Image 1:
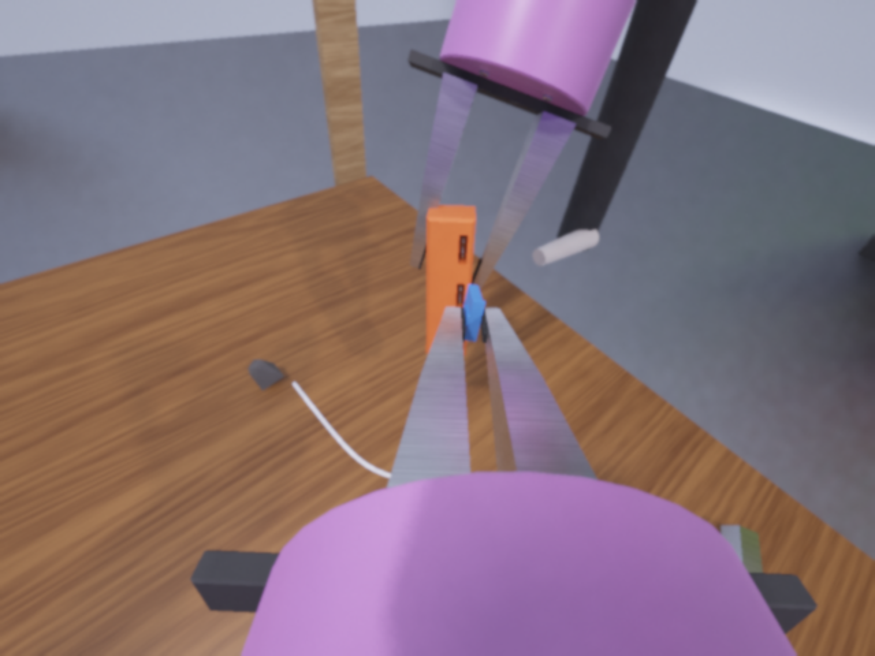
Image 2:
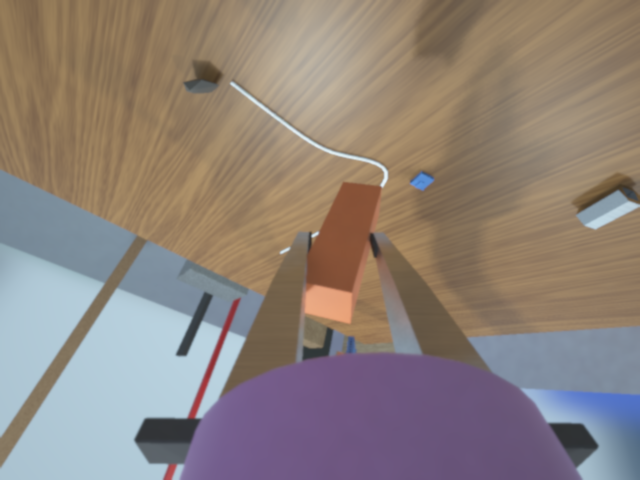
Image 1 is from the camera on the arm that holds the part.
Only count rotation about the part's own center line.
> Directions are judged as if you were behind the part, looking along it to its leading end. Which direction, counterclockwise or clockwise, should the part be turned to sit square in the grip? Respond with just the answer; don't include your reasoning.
counterclockwise

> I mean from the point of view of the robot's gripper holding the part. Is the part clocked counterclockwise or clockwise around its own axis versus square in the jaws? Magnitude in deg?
clockwise, 8.2°

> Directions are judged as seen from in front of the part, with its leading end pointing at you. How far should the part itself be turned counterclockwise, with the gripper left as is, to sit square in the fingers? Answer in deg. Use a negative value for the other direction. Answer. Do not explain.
-8.2
